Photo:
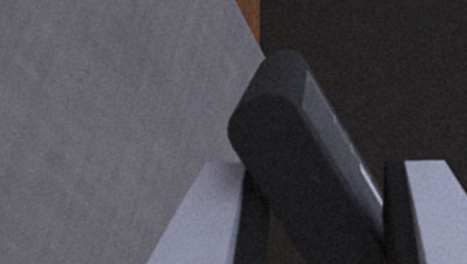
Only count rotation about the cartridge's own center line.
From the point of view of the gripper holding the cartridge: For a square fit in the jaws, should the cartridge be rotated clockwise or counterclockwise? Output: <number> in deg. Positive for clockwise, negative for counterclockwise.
+29.8
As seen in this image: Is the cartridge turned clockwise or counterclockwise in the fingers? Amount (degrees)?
Counterclockwise, 29.8°
